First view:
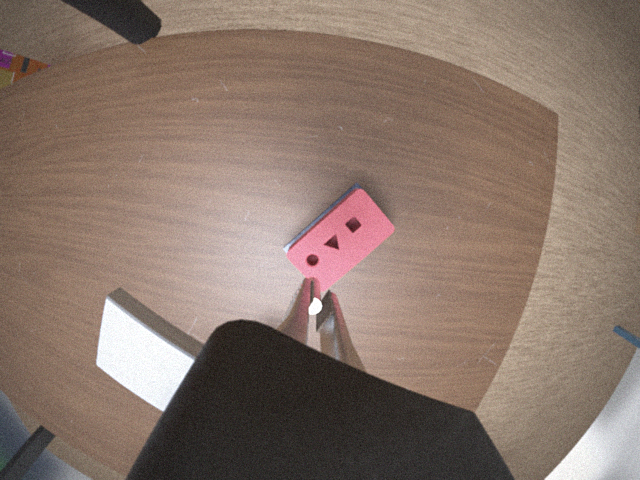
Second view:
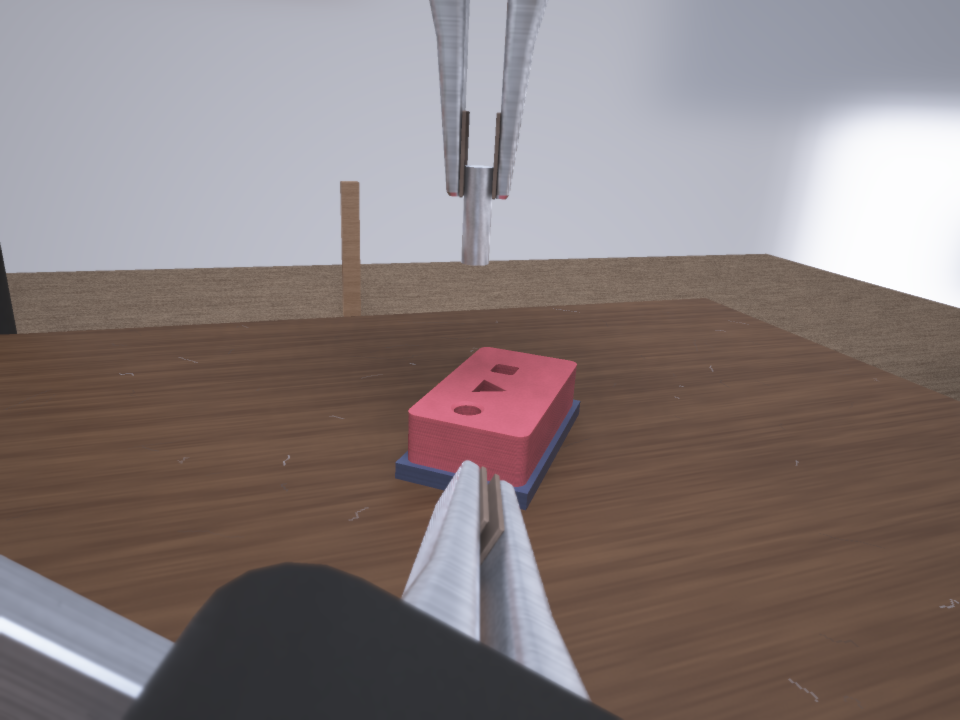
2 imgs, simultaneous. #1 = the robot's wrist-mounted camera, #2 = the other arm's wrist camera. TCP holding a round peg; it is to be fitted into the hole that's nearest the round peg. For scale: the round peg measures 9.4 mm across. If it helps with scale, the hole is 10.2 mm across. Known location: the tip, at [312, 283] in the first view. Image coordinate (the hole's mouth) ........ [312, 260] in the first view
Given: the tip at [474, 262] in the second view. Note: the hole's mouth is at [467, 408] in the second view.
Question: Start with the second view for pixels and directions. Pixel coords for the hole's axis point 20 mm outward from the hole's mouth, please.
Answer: [470, 357]

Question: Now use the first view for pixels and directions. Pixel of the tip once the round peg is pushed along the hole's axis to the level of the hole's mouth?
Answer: [313, 259]

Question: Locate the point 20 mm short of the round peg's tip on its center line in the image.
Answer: [312, 296]

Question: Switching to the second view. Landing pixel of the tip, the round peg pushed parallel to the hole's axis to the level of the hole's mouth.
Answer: [467, 407]

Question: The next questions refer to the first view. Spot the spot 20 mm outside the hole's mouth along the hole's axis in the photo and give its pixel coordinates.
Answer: [312, 267]

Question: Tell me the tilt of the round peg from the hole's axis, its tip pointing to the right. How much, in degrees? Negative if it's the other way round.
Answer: 0

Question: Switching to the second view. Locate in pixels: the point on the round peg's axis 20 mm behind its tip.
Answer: [477, 203]

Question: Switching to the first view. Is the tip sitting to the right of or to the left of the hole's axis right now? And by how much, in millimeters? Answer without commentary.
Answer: 0.3 mm right

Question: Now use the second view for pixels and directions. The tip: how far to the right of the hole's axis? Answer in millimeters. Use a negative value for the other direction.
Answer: 0.0

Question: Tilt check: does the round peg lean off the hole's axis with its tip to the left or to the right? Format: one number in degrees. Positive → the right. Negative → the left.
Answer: 0

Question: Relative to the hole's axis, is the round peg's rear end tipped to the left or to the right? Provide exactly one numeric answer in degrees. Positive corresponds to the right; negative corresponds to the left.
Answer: 0
